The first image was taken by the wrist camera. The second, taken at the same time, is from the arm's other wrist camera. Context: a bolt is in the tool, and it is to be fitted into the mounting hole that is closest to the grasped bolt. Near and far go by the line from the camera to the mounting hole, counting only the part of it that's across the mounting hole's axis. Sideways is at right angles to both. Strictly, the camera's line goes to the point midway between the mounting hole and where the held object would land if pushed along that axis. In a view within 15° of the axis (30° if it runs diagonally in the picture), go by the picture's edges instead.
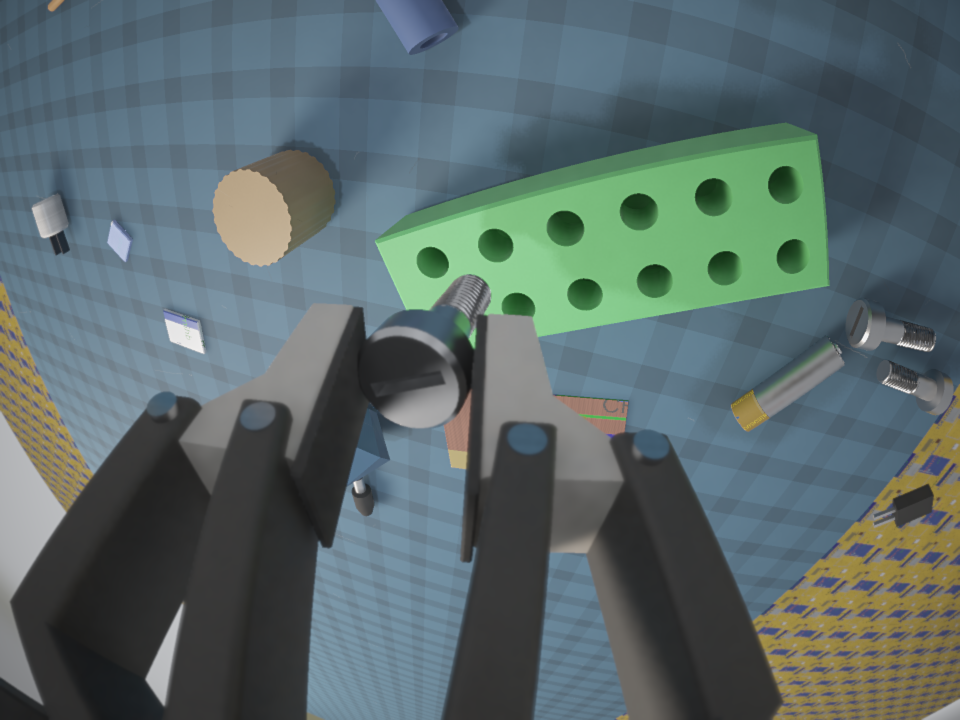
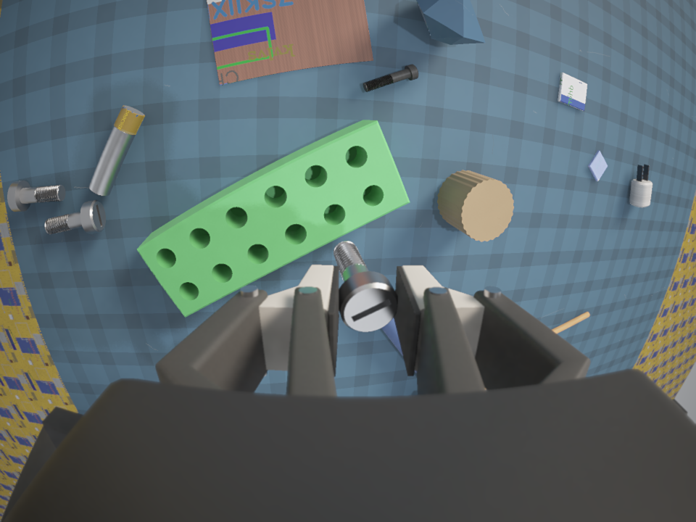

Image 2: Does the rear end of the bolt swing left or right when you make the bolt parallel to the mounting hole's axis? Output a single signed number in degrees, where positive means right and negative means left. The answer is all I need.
3
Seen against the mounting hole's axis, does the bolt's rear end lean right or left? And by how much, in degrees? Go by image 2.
3 deg left
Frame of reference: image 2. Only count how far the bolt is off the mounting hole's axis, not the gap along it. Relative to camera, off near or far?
Far
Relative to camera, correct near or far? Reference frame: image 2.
Near
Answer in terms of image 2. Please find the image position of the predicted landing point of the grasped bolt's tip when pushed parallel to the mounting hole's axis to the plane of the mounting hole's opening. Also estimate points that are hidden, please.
[328, 222]
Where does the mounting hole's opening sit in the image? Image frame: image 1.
[495, 245]
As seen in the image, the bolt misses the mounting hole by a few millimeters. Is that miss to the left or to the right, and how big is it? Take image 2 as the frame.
To the left, 4.7 mm
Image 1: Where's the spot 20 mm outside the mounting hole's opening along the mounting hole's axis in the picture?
[479, 271]
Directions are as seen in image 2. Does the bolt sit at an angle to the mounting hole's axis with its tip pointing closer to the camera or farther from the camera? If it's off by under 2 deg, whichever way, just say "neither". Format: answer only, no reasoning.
closer
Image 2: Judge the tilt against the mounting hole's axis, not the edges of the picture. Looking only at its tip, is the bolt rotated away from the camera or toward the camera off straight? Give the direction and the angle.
Toward the camera, 5°
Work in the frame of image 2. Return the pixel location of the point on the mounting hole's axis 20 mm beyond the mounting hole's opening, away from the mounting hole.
[342, 226]
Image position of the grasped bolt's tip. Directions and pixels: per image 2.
[345, 251]
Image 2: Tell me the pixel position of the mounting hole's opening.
[334, 214]
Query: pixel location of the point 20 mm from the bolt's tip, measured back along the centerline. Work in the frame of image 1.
[445, 330]
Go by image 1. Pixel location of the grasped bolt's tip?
[471, 293]
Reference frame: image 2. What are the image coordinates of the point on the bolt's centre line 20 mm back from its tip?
[356, 276]
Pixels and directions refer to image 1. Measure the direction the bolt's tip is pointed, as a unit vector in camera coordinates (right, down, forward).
[0.24, -0.47, 0.85]
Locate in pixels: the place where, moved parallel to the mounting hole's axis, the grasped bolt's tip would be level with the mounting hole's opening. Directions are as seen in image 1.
[506, 234]
